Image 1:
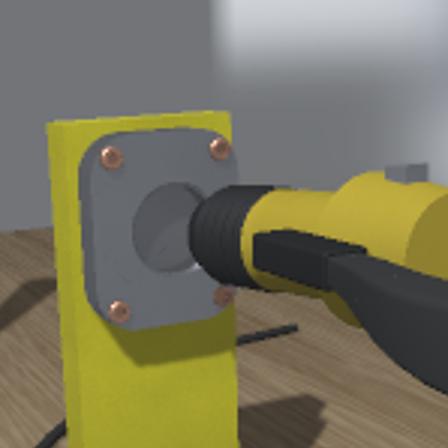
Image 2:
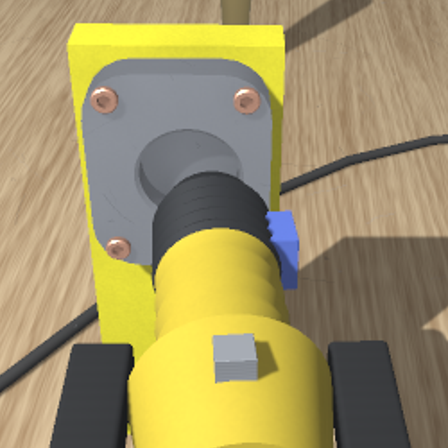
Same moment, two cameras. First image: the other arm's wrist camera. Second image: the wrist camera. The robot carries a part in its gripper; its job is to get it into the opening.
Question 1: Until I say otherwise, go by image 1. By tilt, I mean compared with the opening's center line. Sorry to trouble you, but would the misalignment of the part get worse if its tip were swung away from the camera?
No
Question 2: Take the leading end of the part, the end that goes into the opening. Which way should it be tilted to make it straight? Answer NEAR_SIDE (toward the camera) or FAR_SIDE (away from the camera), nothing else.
FAR_SIDE
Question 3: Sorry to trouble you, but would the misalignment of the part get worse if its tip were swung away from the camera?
No
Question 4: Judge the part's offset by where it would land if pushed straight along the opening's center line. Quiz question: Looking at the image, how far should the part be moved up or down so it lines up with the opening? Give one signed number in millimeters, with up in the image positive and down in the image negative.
-2.1 mm
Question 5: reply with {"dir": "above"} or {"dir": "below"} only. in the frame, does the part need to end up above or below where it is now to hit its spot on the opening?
{"dir": "below"}
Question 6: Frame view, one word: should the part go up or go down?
down
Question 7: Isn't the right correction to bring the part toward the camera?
Yes
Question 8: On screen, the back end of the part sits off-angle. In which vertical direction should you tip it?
Down
